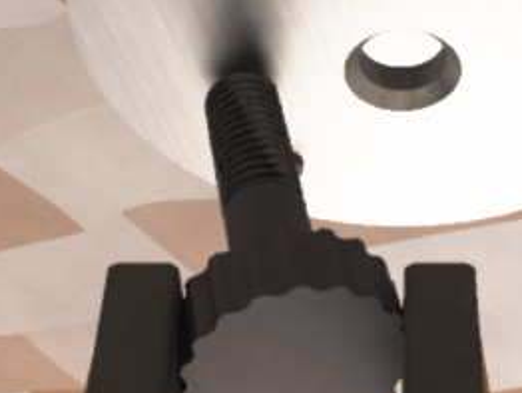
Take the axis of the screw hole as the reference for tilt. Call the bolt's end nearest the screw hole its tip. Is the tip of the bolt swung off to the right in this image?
No.

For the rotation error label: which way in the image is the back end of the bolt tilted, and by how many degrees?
Right, 11°

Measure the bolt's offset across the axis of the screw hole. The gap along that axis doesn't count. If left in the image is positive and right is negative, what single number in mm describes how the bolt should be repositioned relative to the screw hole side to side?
-16 mm

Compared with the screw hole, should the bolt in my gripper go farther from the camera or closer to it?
It should go closer to the camera.

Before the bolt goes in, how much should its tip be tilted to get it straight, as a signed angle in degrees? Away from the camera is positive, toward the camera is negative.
-9°

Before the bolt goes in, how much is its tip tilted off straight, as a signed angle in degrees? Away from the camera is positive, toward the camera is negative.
+9°
